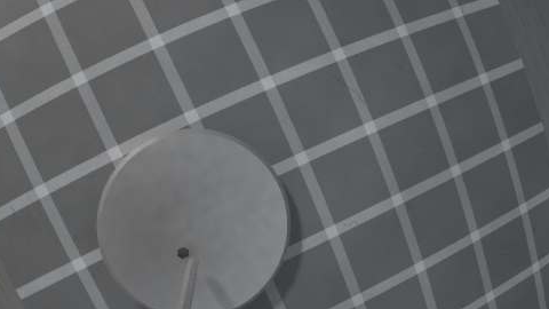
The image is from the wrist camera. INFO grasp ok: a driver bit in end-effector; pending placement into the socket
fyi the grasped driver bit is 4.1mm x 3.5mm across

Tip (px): (193, 261)
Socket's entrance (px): (183, 253)
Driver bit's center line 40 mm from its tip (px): (184, 306)
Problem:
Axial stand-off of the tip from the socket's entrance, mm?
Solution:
Unclear when looking along the axis: about 0 to 12 mm. A look from the side would help.
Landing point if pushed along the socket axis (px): (192, 257)
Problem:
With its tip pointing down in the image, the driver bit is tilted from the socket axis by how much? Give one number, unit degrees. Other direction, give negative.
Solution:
-6
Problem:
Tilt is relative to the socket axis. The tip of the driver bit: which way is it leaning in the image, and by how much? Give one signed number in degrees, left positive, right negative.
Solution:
-7°
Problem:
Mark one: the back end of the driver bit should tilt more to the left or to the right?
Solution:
right
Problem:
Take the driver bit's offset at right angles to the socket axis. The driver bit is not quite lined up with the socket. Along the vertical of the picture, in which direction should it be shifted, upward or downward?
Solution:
Upward
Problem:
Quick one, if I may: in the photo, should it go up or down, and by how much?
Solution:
Up, 1.8 mm
